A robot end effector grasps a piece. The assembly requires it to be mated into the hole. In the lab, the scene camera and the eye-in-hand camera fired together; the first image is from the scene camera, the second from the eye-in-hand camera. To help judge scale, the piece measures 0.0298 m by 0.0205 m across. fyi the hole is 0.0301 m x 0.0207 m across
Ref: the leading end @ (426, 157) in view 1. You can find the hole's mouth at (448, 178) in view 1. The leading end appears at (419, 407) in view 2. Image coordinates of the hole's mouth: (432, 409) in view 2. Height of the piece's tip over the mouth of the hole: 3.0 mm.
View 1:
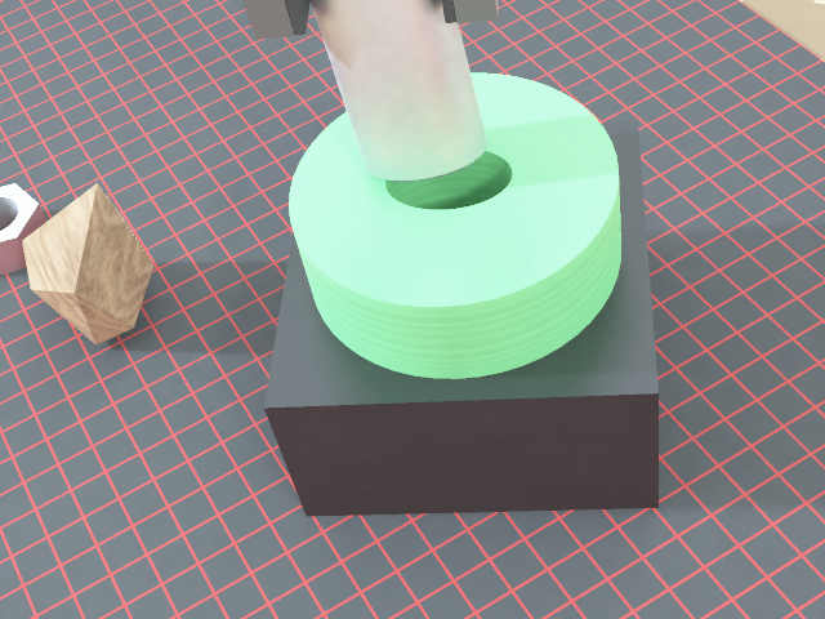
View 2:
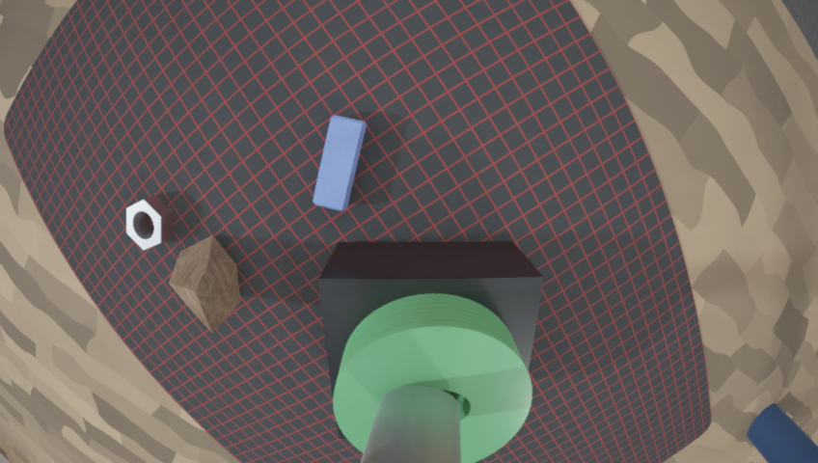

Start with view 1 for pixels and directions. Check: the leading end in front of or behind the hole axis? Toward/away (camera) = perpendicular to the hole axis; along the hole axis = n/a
behind
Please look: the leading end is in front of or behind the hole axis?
behind
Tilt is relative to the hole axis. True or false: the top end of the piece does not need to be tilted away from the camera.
True
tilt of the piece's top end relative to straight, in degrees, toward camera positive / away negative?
-9°
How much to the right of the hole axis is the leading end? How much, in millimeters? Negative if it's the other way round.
-4.1
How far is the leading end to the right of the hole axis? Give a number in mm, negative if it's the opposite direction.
-4.1
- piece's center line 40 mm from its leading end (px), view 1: (383, 7)
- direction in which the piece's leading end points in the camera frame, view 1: [0.24, 0.73, 0.64]
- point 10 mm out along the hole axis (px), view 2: (433, 427)
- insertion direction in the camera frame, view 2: [0.00, -0.30, 0.95]
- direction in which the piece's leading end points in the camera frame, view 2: [0.11, -0.16, 0.98]
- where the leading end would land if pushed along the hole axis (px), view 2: (419, 401)
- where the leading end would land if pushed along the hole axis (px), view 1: (428, 166)
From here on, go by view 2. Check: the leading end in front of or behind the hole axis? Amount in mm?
in front, 4.6 mm
